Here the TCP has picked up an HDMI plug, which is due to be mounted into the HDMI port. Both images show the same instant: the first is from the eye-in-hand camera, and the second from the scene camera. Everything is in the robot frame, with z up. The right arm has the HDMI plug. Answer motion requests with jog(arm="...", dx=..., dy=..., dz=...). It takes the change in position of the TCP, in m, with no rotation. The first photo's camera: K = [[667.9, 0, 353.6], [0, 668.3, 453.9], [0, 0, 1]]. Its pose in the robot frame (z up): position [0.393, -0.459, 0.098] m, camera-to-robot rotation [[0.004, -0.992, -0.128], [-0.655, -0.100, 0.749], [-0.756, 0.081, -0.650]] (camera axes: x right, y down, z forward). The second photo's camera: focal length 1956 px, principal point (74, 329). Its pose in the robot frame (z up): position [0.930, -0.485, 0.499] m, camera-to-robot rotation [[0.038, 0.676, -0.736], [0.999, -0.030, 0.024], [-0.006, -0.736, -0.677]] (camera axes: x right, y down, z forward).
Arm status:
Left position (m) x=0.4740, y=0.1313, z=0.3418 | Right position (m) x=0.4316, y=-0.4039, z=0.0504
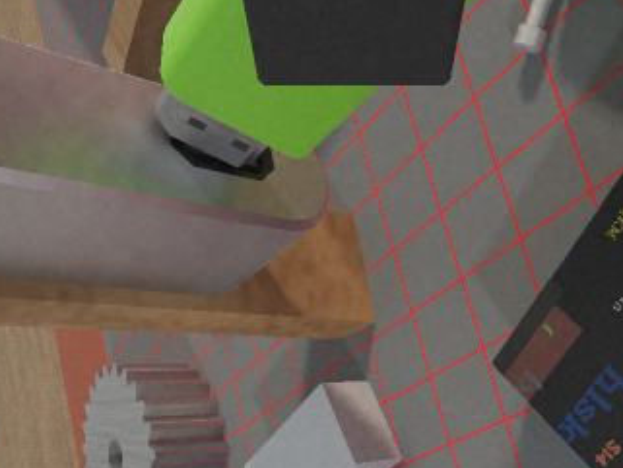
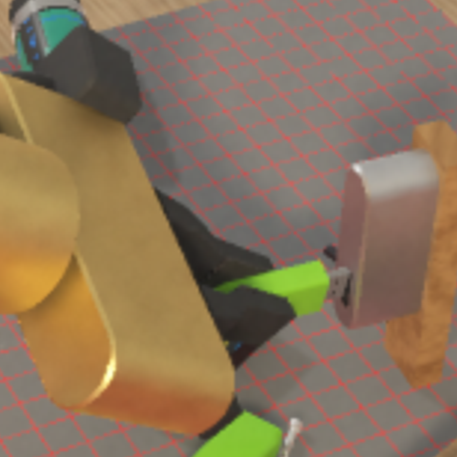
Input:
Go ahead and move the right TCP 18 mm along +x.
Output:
jog(arm="right", dx=0.0180, dy=0.0000, dz=0.0000)
